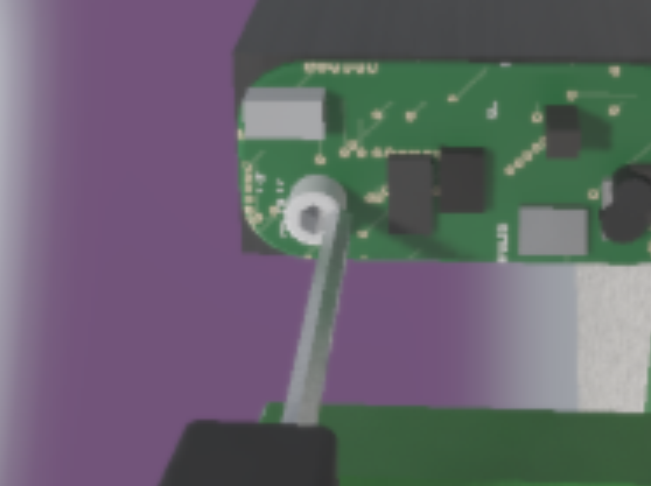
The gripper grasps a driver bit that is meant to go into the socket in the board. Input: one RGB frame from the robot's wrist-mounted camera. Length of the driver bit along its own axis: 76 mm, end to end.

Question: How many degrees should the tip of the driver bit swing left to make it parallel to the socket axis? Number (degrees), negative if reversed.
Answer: 0
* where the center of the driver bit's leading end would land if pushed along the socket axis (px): (340, 218)
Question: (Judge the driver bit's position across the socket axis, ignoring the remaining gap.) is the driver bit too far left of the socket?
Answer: no
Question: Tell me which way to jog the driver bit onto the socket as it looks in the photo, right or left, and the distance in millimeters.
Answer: Left, 3.3 millimeters
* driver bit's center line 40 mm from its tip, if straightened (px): (302, 407)
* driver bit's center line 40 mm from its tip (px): (302, 407)
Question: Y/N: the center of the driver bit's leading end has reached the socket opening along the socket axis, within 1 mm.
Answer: yes
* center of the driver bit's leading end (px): (340, 219)
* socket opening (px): (313, 220)
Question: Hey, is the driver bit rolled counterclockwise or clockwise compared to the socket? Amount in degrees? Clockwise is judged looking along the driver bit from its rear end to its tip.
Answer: Unclear from this view: somewhere between 11 degrees clockwise and 22 degrees counterclockwise. I'd look again from closer, or from another side.
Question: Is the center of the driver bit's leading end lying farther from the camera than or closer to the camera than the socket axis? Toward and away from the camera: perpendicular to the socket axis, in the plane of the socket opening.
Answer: closer
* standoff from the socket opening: 0.1 mm
